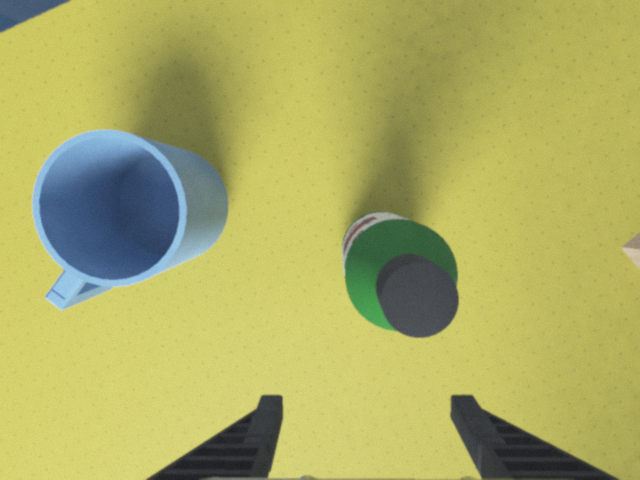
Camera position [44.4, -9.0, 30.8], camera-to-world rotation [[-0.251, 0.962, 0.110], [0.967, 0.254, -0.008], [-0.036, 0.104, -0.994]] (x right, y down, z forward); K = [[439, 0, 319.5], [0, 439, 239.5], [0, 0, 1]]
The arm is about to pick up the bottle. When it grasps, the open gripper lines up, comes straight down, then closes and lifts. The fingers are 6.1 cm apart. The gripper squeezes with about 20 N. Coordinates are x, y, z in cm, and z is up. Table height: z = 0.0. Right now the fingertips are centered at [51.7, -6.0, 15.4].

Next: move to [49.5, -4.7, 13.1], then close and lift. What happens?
The fingers miss it, and close on air.

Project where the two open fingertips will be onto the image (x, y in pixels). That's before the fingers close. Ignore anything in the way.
[332, 339] and [480, 338]

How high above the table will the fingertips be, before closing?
13.1 cm

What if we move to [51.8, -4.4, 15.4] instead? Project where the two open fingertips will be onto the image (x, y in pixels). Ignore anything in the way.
[324, 421] and [491, 421]

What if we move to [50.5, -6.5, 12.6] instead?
[285, 347] and [428, 346]
